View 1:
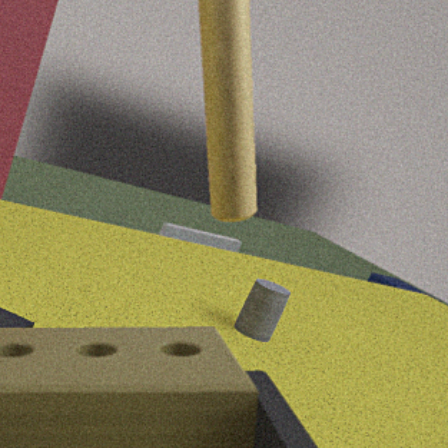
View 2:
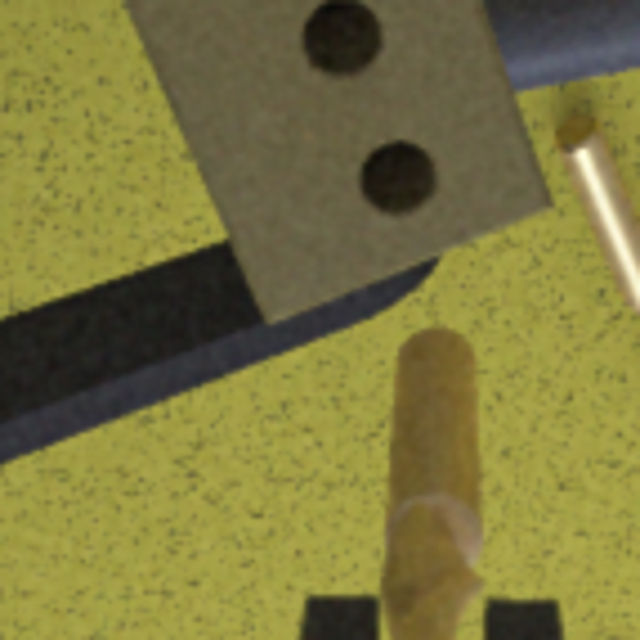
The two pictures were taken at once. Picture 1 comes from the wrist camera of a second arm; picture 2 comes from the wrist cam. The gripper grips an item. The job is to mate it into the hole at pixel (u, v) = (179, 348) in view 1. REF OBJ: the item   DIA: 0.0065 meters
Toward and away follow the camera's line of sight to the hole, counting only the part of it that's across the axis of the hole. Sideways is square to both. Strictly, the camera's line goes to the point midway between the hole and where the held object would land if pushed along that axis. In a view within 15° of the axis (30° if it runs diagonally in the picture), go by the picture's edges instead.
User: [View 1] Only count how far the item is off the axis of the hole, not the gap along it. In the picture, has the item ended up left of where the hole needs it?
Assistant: No
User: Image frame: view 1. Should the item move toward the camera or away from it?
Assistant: away
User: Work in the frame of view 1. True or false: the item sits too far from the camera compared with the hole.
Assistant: False
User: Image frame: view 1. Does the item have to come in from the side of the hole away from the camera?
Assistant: No
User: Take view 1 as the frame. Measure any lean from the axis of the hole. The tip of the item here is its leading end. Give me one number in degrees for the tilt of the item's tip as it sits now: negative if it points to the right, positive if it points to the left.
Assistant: -6°
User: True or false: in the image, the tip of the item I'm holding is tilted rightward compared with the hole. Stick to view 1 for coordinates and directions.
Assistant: True
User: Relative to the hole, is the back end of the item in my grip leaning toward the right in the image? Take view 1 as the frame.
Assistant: No
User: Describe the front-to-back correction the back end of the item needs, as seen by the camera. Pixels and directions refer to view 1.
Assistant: Leaning away from the camera
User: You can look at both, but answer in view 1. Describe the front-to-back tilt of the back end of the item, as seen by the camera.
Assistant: Leaning toward the camera
